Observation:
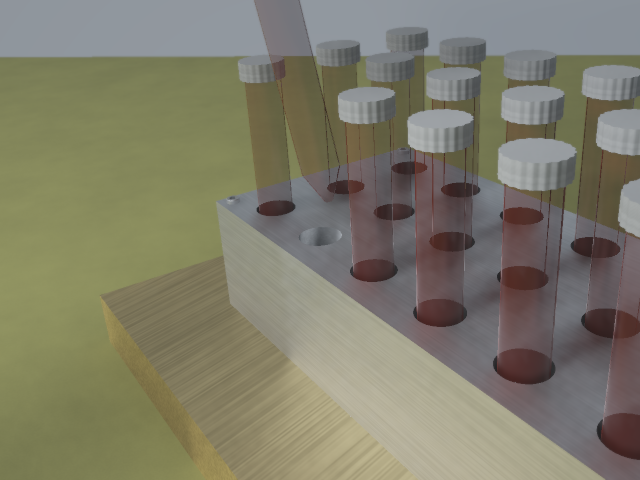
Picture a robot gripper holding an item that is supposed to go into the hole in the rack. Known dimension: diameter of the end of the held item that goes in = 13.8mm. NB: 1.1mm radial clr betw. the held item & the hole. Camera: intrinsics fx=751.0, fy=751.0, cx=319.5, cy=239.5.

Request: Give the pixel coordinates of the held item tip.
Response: (328, 199)
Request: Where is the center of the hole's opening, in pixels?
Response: (320, 236)
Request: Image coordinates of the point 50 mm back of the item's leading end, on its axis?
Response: (294, 68)
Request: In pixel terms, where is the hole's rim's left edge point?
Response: (298, 237)
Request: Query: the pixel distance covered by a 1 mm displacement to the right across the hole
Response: 2.7
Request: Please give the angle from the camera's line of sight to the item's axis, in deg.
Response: 63°
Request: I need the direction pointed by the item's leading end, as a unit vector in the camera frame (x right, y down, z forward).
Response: [0.23, 0.83, 0.50]
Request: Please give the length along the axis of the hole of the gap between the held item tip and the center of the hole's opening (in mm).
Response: 15 mm
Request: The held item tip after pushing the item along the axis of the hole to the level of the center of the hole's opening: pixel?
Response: (331, 236)
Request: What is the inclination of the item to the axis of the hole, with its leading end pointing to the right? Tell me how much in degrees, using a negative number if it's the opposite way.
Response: +10
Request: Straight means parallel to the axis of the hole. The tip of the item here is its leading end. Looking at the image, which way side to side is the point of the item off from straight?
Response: Right
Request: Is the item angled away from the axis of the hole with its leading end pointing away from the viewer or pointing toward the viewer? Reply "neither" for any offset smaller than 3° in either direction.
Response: away
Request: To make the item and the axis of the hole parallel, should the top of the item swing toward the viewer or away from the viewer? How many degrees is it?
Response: away, 5°
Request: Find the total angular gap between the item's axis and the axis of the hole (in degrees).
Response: 11°
